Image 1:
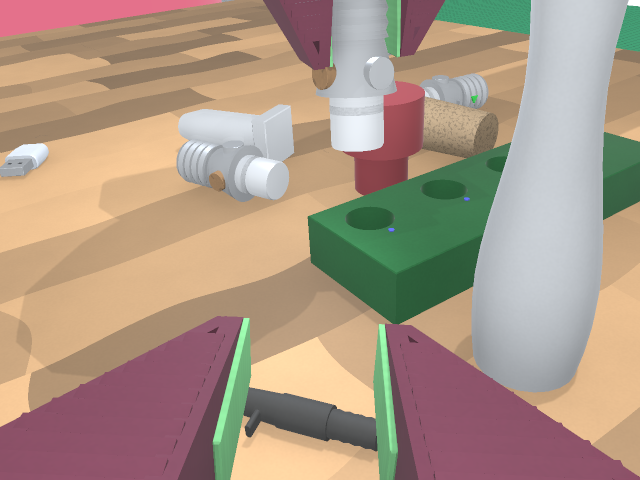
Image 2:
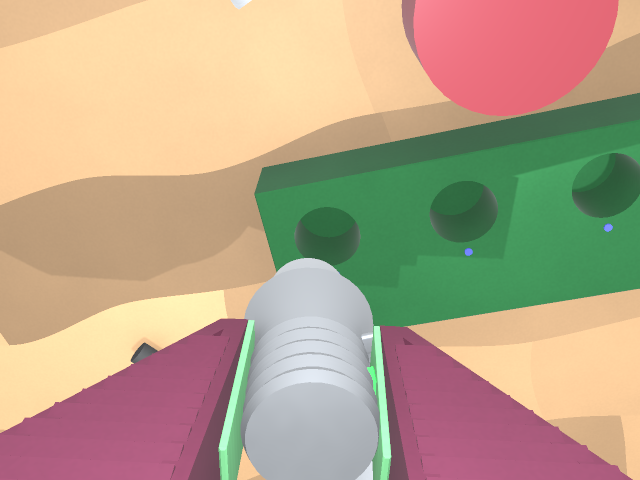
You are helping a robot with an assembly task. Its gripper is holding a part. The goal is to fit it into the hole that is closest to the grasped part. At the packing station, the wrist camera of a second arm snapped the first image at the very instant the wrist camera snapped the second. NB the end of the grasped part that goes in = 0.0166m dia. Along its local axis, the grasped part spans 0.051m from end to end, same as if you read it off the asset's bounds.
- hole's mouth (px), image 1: (369, 218)
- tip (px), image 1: (357, 145)
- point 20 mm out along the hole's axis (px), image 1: (369, 163)
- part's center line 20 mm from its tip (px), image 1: (355, 80)
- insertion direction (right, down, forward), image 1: [0.05, 0.86, 0.50]
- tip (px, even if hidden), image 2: (307, 292)
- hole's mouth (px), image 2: (327, 237)
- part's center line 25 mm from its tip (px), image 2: (309, 349)
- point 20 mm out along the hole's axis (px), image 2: (326, 276)
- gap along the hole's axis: 26.9 mm
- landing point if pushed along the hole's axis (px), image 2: (312, 236)
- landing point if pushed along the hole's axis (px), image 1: (359, 220)
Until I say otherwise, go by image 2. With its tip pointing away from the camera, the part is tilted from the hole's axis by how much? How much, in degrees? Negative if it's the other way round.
8
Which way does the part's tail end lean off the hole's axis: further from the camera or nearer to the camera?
nearer
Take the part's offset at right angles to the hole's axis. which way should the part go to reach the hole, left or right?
right
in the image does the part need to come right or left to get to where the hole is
right
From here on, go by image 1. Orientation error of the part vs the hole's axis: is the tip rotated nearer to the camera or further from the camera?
nearer
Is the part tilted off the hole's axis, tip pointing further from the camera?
no
